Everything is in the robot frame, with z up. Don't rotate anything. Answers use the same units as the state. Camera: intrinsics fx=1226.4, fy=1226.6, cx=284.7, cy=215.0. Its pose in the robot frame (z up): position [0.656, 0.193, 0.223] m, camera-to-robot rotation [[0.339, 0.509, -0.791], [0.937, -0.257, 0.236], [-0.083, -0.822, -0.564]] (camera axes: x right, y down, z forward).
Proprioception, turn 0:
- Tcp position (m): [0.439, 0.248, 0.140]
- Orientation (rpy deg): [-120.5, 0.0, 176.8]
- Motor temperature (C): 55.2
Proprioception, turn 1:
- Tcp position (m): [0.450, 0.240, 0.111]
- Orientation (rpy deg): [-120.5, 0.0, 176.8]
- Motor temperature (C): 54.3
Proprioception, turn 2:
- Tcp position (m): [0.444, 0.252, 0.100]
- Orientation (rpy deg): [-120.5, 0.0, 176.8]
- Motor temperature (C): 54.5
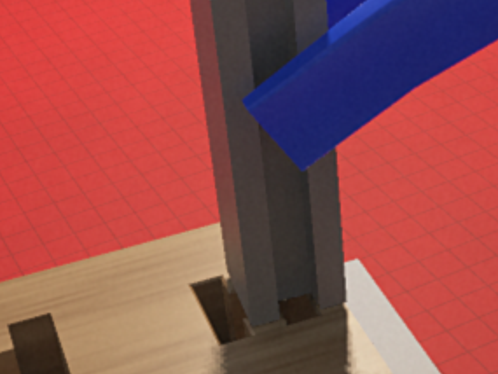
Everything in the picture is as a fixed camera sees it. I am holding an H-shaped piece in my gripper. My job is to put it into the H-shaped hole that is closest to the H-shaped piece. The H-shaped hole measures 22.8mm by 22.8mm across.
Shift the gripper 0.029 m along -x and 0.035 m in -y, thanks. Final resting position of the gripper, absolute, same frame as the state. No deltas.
[0.415, 0.217, 0.100]

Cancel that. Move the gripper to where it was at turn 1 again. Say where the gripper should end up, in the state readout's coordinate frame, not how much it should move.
[0.450, 0.240, 0.111]

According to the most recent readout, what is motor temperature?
54.5 C
